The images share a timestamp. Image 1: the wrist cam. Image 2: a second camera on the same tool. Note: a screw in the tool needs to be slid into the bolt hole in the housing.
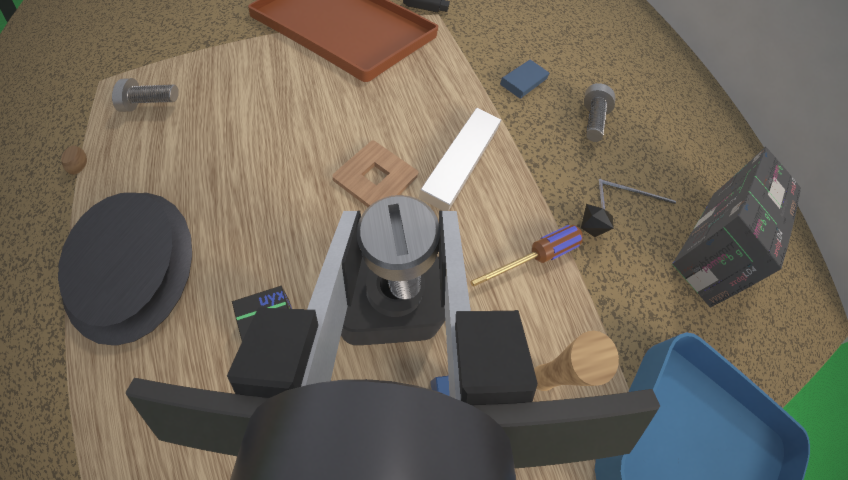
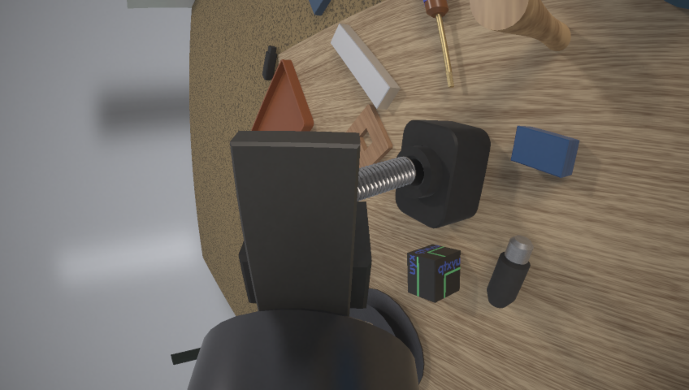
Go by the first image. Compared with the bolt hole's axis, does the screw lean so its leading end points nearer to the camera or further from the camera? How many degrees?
further, 3 degrees
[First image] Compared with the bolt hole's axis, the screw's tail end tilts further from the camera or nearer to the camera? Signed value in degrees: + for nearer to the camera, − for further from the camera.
3
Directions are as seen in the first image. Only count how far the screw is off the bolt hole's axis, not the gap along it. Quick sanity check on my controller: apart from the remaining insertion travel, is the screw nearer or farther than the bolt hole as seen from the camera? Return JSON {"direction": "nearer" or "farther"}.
{"direction": "nearer"}
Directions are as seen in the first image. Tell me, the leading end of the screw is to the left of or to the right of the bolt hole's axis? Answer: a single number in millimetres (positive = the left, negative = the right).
-5.0
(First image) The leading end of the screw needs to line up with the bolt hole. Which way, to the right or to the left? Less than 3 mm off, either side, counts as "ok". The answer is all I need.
left
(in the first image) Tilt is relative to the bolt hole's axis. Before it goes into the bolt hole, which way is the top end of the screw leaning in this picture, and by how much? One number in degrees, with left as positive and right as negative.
7°
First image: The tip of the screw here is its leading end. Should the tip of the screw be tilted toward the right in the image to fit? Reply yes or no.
no
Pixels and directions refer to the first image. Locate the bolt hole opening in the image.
(395, 283)
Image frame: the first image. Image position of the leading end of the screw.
(405, 284)
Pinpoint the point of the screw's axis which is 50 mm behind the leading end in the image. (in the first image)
(399, 242)
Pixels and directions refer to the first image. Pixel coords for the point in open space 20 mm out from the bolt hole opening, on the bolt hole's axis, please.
(398, 268)
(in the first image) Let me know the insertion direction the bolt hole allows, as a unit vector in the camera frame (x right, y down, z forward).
[-0.14, 0.45, 0.88]
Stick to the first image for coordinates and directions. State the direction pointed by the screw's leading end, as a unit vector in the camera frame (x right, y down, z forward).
[0.00, 0.43, 0.90]
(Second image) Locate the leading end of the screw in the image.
(406, 170)
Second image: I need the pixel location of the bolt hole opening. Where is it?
(411, 172)
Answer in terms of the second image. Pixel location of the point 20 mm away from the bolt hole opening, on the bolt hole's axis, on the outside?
(385, 175)
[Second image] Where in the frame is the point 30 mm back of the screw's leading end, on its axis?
(362, 183)
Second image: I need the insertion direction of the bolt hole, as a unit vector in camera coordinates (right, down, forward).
[0.83, -0.13, 0.55]
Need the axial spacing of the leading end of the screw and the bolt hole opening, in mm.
9.5 mm
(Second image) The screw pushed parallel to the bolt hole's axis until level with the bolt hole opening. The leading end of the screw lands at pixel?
(418, 168)
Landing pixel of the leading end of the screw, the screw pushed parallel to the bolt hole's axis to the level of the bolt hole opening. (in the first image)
(403, 291)
